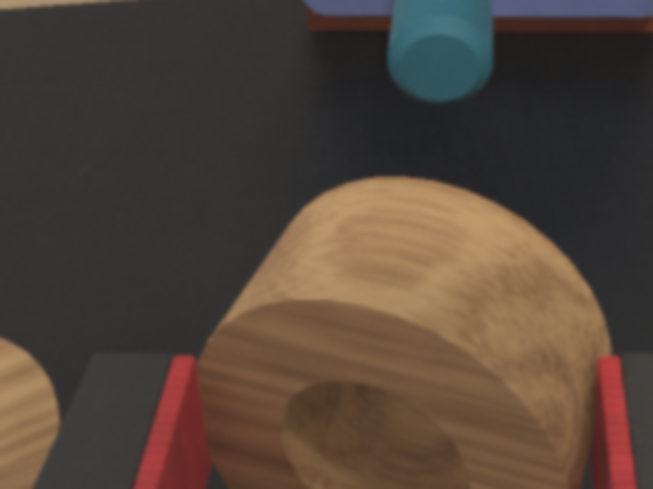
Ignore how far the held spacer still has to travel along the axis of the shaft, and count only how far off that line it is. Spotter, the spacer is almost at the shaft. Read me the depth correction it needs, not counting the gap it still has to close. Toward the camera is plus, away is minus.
+9.6 mm
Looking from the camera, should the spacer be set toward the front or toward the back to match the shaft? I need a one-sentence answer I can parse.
It should be set toward the front.
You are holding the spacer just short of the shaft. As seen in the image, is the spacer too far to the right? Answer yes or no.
Yes
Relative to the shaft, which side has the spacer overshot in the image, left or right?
Right
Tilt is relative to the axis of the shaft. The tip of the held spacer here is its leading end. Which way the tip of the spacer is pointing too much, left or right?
It points too much to the right.
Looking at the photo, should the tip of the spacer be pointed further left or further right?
It should be pointed further left.
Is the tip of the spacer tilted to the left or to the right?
The tip is tilted to the right.
